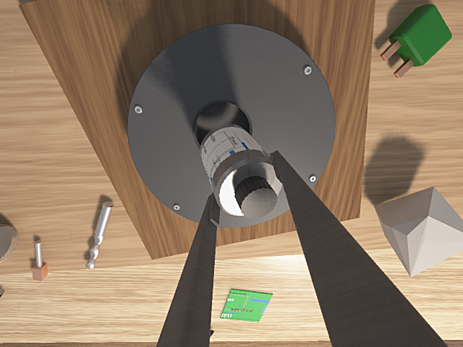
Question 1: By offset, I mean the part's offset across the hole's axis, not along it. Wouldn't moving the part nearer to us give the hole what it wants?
Yes
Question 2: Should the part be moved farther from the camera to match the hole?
No
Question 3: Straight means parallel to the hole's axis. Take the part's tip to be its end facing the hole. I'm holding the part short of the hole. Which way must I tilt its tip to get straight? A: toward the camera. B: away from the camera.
B
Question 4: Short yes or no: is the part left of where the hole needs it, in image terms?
No
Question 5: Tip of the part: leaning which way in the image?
Left
